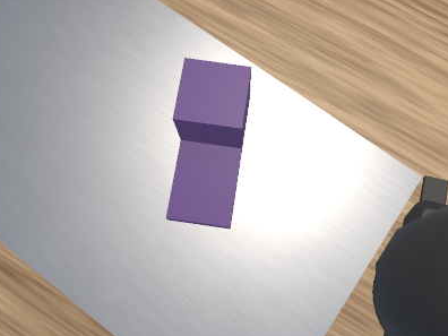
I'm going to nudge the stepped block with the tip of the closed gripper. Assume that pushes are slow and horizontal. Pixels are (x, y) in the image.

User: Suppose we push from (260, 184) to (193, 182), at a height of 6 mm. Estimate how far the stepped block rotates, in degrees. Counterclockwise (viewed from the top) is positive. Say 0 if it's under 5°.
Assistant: -36
